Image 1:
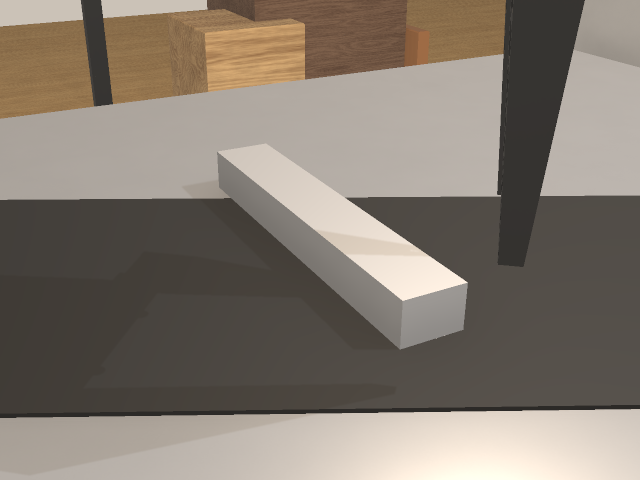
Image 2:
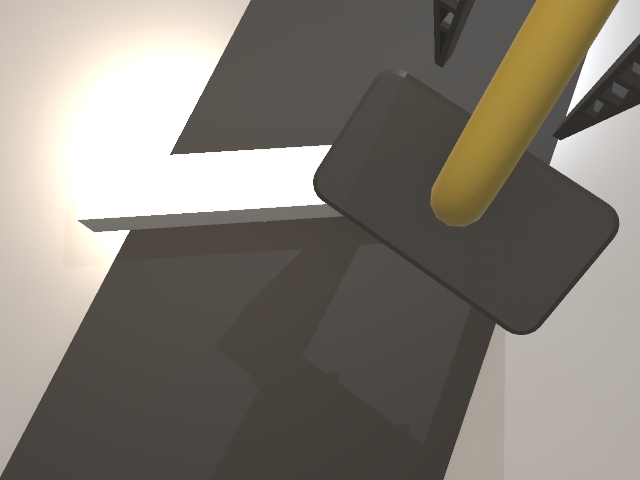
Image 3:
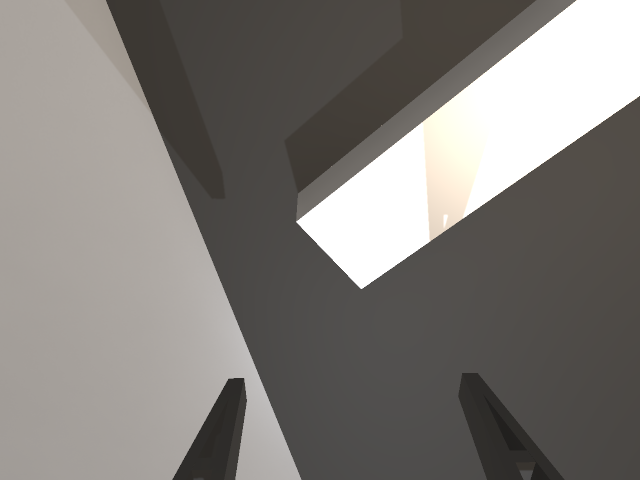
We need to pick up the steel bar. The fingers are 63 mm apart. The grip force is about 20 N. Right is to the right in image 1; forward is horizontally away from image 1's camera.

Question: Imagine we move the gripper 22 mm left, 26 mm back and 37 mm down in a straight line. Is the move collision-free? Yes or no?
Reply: No
